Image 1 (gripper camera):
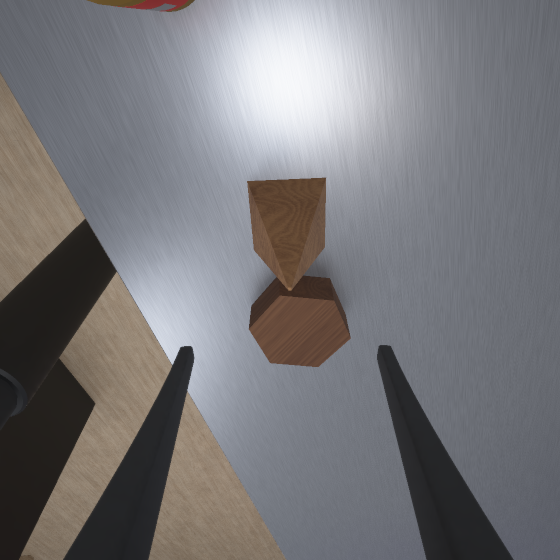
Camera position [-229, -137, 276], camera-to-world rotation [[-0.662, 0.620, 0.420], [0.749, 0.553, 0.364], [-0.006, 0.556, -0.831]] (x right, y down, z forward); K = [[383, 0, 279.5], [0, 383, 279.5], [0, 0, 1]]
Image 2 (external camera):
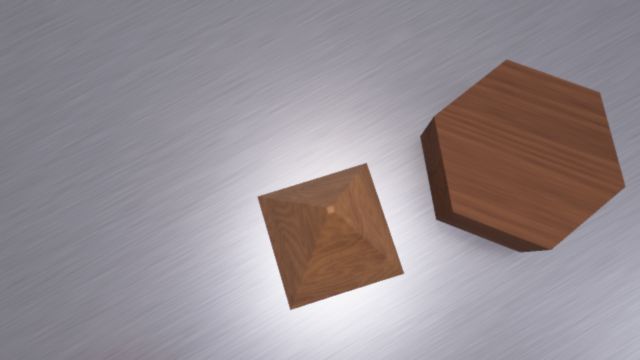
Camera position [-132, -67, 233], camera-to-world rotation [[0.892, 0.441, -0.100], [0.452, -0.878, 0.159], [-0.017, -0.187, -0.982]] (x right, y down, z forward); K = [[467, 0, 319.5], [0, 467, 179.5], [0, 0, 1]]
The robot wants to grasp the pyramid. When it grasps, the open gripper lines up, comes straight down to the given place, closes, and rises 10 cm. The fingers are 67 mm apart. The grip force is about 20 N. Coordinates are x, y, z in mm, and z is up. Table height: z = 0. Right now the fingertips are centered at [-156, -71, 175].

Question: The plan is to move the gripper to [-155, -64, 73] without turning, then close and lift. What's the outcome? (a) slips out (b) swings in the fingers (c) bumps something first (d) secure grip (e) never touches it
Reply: e

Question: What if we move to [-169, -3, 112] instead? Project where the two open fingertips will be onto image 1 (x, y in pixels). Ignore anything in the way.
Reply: [330, 318] and [452, 317]

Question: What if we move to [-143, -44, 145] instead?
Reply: [237, 350] and [380, 349]
